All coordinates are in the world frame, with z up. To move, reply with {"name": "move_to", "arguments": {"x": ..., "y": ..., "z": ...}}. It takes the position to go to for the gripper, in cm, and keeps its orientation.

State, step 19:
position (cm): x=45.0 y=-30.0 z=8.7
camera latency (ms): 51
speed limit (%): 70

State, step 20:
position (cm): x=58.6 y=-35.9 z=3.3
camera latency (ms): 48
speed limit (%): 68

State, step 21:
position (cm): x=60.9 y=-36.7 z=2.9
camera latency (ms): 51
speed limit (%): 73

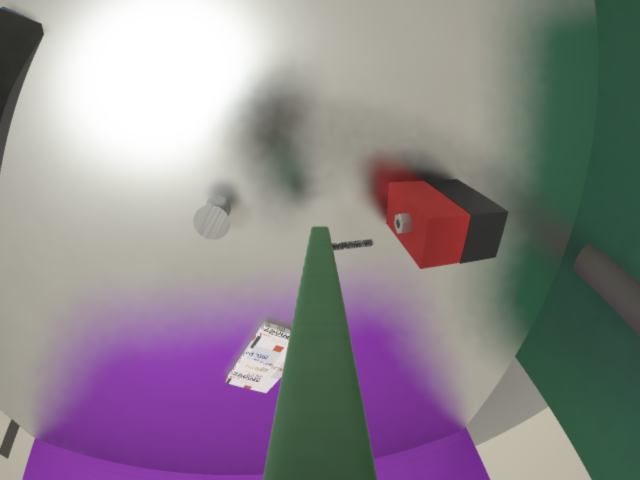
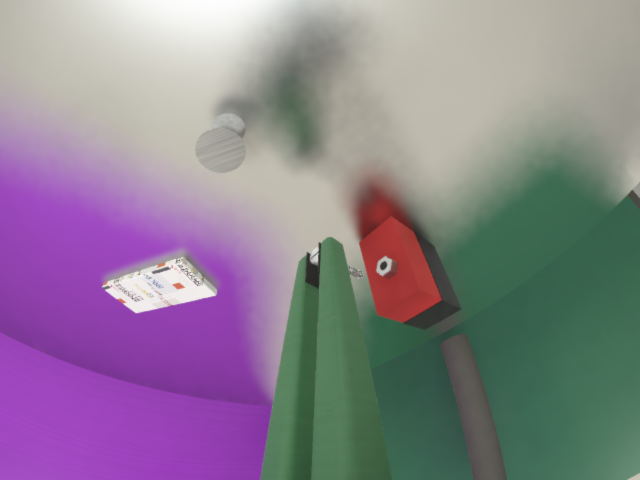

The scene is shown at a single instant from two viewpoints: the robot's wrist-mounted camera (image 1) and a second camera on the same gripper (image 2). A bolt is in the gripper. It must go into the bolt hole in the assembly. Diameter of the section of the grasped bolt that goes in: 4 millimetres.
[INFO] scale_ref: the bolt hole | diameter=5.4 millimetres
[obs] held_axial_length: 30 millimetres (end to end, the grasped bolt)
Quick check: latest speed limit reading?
73%
